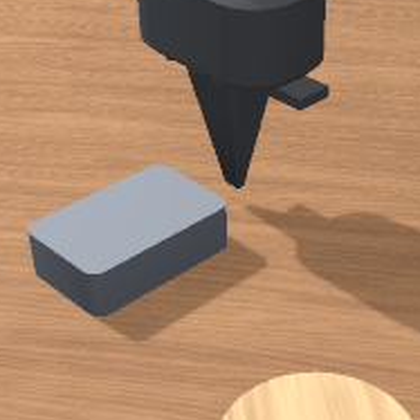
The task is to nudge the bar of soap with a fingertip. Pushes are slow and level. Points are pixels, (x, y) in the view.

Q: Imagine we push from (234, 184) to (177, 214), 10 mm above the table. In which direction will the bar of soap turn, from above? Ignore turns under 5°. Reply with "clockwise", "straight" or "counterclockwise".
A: straight

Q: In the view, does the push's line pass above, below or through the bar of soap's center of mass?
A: Through it

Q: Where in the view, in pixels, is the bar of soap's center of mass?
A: (130, 236)

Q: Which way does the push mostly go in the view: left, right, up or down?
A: left
